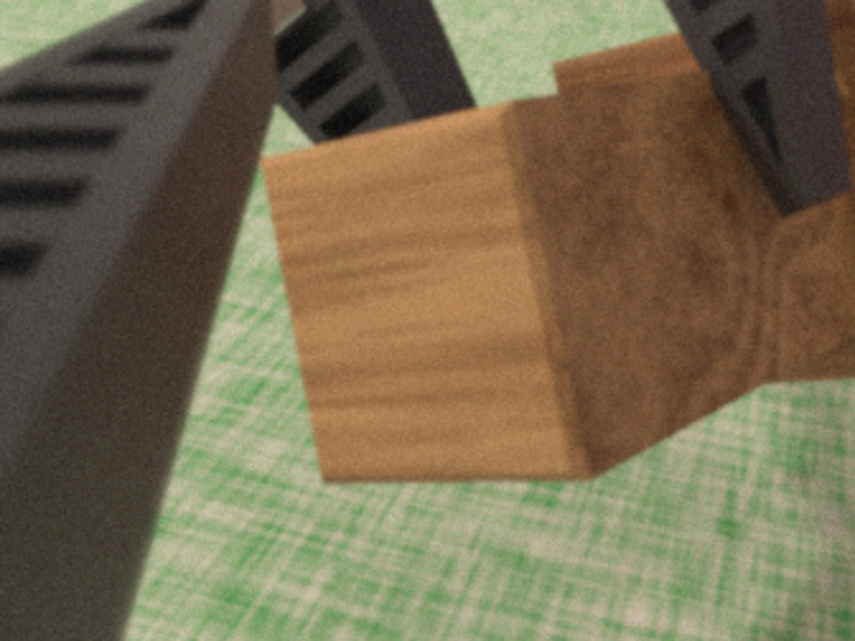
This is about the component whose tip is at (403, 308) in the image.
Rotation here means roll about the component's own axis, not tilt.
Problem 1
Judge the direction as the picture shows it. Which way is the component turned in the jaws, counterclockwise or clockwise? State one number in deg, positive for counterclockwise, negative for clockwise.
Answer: -17
